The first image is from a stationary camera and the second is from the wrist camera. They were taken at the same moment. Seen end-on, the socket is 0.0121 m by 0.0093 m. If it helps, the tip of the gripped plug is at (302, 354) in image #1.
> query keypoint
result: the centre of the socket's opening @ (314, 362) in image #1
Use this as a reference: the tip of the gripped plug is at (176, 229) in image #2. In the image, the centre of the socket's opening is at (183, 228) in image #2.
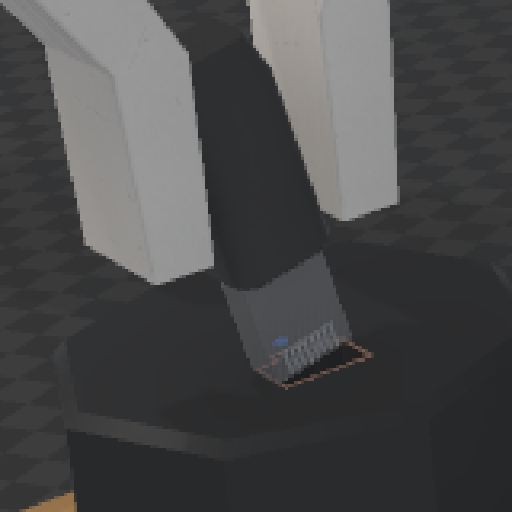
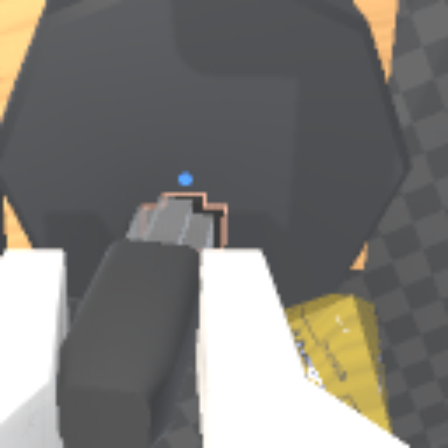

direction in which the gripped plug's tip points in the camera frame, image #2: [0.22, -0.54, 0.81]
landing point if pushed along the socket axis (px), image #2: (175, 225)
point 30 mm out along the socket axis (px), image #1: (288, 143)
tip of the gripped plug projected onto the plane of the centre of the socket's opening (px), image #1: (304, 364)

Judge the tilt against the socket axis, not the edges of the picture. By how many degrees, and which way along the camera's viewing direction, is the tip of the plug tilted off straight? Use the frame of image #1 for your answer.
6.0° away from the camera

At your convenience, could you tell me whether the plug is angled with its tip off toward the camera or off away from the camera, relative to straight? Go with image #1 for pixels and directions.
Away
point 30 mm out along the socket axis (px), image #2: (193, 341)
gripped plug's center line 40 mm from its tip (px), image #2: (115, 390)
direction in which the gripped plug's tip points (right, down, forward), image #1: [0.24, 0.90, 0.35]

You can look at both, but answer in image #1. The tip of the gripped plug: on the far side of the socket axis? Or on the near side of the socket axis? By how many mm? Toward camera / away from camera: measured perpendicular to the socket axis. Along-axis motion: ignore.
near side, 0.1 mm

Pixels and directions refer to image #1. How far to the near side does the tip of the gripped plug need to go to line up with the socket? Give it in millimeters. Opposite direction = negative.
-0.1
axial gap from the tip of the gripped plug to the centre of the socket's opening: 1.4 mm

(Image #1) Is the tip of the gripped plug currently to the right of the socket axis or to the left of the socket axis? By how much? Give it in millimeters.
left, 1.3 mm

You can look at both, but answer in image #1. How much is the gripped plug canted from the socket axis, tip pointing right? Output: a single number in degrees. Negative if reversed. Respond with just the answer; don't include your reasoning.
11.2

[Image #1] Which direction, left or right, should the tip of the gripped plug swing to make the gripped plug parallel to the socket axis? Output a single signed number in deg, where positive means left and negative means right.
11.2
